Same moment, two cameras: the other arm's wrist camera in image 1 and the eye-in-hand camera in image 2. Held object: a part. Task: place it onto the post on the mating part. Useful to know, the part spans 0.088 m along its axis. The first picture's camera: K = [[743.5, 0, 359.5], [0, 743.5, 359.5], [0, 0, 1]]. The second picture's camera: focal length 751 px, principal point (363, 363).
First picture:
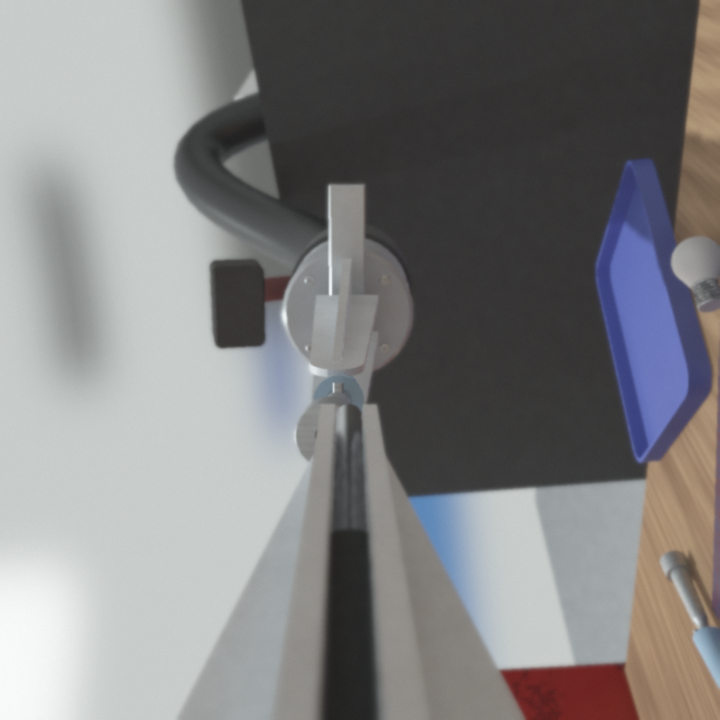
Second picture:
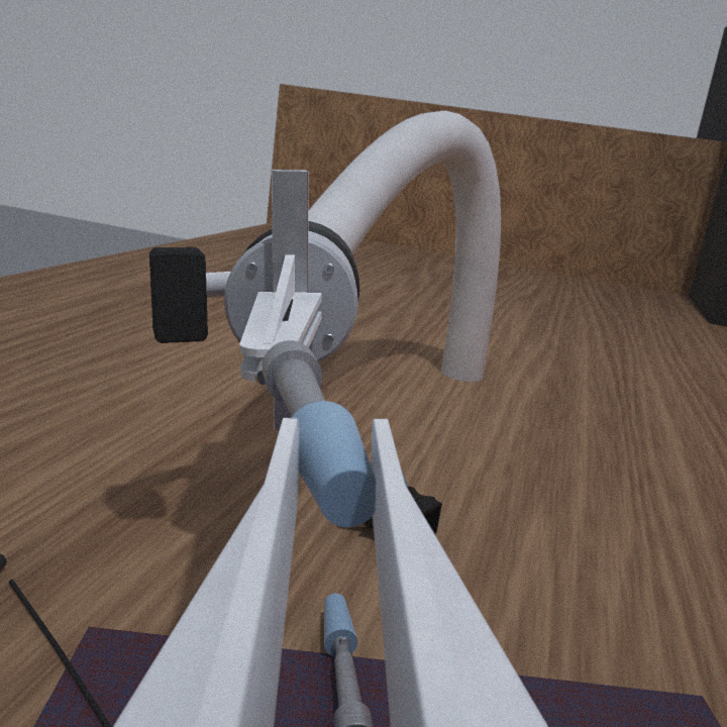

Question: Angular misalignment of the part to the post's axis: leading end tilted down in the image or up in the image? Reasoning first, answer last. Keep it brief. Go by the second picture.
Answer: Leading end at (288, 366)
50 mm back along its center line: (316, 425)
If it were straight, that would be at (274, 418)
The difference has a component of 8.1 px down in the image
At about 4.32 px/mm, that's 8.1 / 4.32 = 1.9 mm
Its rear end leans asin(1.9 / 50) = 2° that way, so its leading end points up in the image
Answer: up
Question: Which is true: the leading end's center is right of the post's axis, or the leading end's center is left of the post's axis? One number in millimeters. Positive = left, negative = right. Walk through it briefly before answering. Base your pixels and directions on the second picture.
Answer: Leading end at (288, 366), post at (263, 376)
Gap along the axis ≈ 7.8 mm
Pushed straight on, it lands at (290, 360)
Its miss has a component of 27.6 px right
Scale that way ≈ 3.39 px/mm
Offset = 27.6 / 3.39 = 8.1 mm
Answer: -8.1
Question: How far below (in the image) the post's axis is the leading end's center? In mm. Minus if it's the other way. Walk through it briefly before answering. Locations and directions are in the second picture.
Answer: Leading end at (288, 366), post at (263, 376)
Gap along the axis ≈ 7.8 mm
Pushed straight on, it lands at (290, 360)
Its miss has a component of 16.3 px up in the image
Scale that way ≈ 3.29 px/mm
Offset = 16.3 / 3.29 = 5.0 mm
Answer: -5.0
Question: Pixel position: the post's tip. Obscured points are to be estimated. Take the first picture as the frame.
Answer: (349, 414)
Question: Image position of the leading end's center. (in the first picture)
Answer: (327, 435)
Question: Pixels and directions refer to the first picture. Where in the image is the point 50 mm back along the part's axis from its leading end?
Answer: (337, 404)
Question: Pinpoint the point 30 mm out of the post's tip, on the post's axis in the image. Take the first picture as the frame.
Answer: (348, 374)
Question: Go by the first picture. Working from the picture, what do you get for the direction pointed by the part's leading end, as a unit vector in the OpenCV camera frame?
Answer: [-0.02, 0.09, -1.00]
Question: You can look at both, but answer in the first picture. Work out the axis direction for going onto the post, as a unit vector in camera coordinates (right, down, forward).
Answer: [0.02, 0.27, -0.96]
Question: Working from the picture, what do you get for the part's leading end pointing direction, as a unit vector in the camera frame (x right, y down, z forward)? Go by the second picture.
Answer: [-0.21, -0.26, 0.94]
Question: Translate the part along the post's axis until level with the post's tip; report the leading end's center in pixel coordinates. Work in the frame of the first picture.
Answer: (326, 448)
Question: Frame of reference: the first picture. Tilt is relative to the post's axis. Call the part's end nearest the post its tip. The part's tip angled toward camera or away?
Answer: toward
